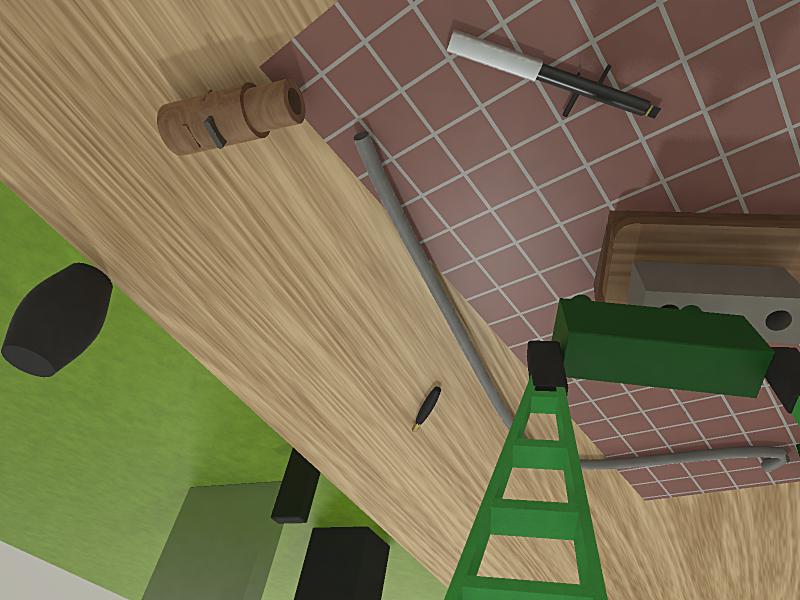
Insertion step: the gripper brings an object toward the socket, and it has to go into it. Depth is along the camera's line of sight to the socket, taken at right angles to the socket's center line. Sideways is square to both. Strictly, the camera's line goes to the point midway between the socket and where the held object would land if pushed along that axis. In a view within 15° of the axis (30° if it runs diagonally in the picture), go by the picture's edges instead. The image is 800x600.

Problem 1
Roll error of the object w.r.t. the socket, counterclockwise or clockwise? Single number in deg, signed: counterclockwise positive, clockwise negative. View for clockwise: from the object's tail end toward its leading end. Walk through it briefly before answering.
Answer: Across its leading end, its midline runs from (569, 302) to (700, 315)
Matched to the socket, that would run from (568, 307) to (702, 311)
So it's rolled about 4° clockwise
So: -4

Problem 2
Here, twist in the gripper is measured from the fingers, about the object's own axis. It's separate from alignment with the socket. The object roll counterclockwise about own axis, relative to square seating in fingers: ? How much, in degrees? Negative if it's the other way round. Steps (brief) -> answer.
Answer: Across its leading end, its midline runs from (569, 302) to (700, 315)
Square in the fingers, that would run from (568, 307) to (702, 310)
So it's rolled about 5° clockwise
So: -5

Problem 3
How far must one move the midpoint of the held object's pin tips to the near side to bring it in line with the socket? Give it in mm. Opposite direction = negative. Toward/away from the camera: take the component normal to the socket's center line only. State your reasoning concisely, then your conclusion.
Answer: Leading end at (634, 309), socket at (722, 317)
Gap along the axis ≈ 12.0 mm
Pushed straight in, it lands at (628, 293)
Its miss has a component of 57.6 px to the near side
Scale that way ≈ 2.36 px/mm
Offset = 57.6 / 2.36 = 24.4 mm
So: -24.4

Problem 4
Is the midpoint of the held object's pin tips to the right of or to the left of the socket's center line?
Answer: left

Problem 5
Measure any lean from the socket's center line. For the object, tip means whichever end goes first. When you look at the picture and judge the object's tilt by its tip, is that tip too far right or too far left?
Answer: The tip is too far left.

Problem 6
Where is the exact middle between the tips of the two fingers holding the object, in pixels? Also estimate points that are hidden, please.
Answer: (656, 352)

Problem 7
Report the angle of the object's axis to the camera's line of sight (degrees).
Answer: 30 degrees

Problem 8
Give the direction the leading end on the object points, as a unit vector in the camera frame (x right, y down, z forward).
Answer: [0.13, -0.44, 0.89]

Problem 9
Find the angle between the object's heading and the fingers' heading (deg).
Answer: 6 degrees

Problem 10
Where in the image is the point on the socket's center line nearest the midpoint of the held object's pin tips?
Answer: (733, 334)

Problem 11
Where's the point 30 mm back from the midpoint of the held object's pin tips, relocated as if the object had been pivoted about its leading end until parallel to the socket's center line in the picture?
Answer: (651, 355)
